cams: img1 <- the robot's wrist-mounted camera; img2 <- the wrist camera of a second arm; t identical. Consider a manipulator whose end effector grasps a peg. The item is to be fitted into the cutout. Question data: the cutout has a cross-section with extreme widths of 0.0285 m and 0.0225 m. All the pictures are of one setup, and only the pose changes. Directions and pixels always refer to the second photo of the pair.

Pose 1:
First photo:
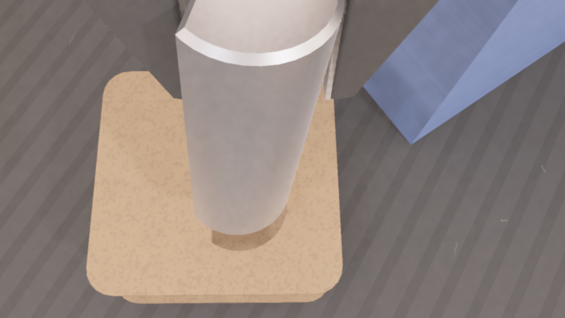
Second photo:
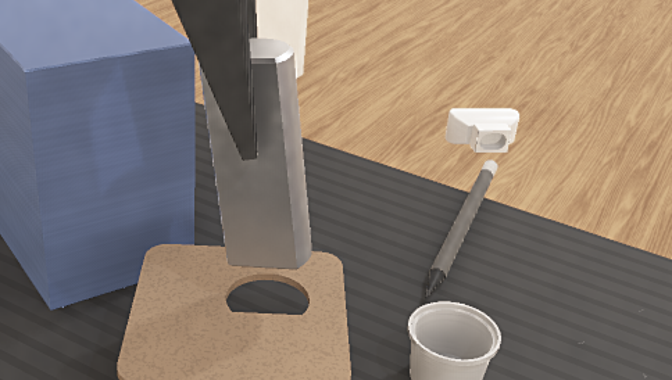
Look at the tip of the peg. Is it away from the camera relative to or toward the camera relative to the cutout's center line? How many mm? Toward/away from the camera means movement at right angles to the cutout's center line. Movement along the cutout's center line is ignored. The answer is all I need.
0.0 mm
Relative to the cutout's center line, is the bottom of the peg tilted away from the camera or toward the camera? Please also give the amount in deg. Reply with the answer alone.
Toward, 5 degrees
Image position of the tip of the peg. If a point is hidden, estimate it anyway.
(269, 257)
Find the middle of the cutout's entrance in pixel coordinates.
(267, 298)

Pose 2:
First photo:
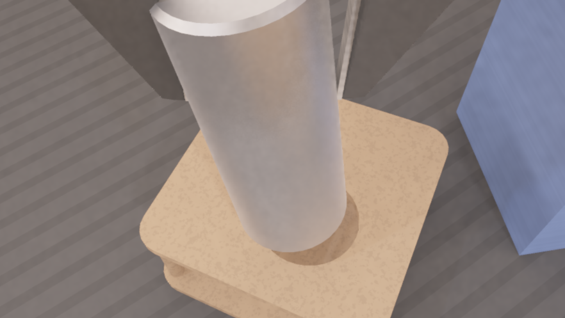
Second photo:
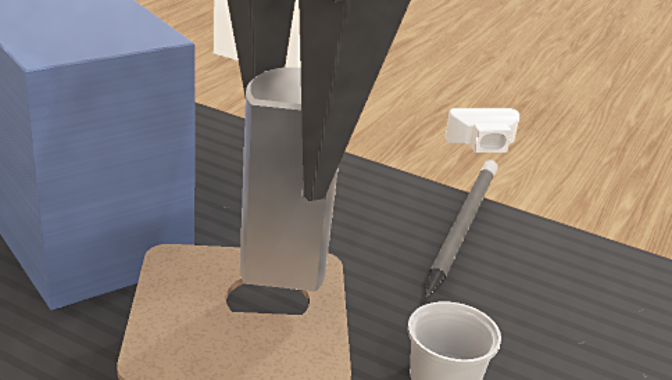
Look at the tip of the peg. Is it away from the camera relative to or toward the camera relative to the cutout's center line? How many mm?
Toward, 2.9 mm
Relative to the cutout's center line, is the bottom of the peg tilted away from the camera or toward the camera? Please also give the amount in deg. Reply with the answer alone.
Away, 7 degrees
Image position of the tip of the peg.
(282, 273)
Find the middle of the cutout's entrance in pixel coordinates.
(267, 298)

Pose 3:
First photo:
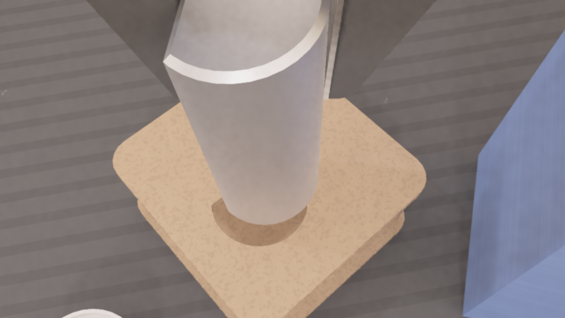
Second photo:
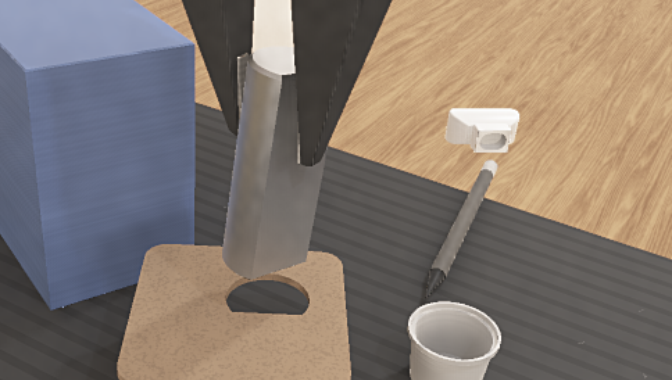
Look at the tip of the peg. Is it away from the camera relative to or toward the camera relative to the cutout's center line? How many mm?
Away, 1.1 mm
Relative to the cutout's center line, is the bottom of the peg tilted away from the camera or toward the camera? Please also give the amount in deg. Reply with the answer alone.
Toward, 2 degrees
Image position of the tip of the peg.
(263, 261)
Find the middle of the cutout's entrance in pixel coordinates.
(267, 298)

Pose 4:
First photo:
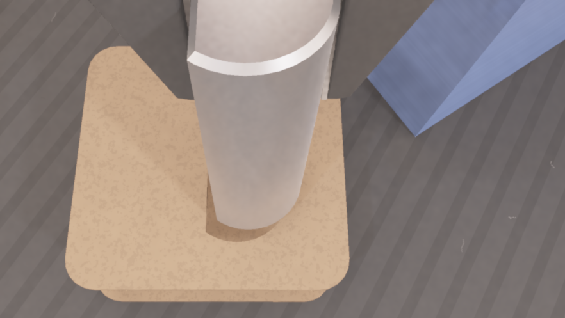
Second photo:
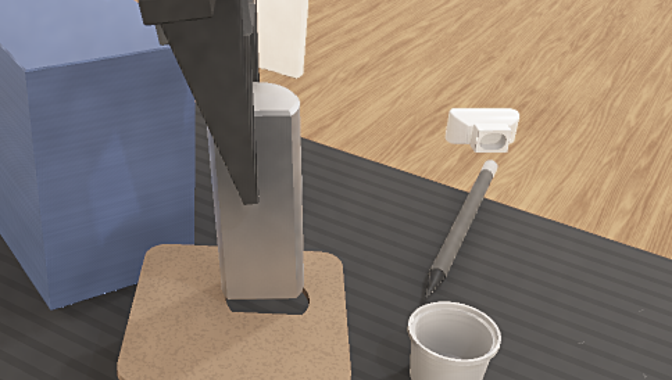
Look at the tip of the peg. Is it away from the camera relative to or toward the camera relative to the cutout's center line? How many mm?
Away, 3.0 mm
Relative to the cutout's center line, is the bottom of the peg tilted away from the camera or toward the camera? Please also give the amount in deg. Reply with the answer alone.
Away, 1 degree
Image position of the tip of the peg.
(263, 286)
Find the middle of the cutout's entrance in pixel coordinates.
(267, 298)

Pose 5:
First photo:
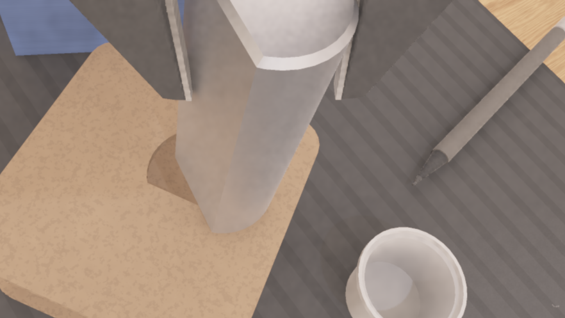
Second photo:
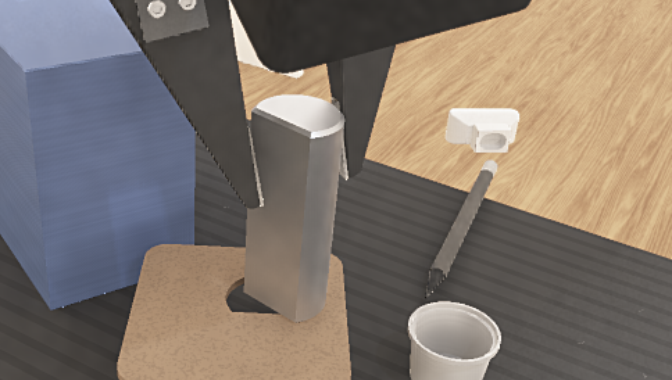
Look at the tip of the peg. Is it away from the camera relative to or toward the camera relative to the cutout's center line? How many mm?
Toward, 0.2 mm
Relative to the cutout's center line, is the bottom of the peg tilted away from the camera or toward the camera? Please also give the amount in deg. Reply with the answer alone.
0 degrees
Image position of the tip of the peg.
(284, 299)
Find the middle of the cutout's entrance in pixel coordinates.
(267, 298)

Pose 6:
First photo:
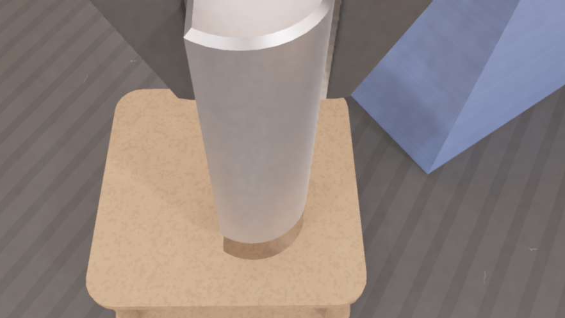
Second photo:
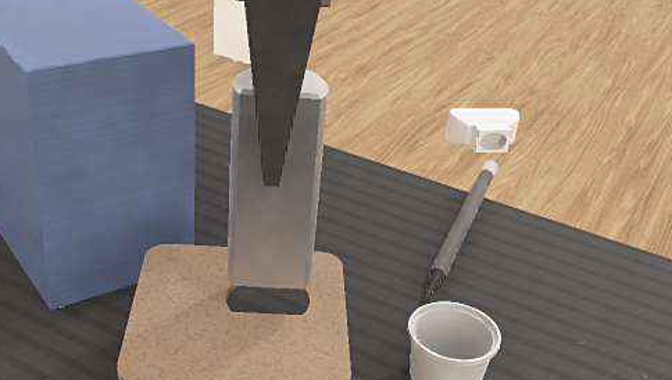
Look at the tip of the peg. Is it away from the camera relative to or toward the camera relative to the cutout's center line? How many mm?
0.0 mm
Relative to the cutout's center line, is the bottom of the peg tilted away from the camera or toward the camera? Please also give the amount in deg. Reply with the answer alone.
0 degrees
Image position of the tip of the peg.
(269, 275)
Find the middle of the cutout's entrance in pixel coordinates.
(267, 298)
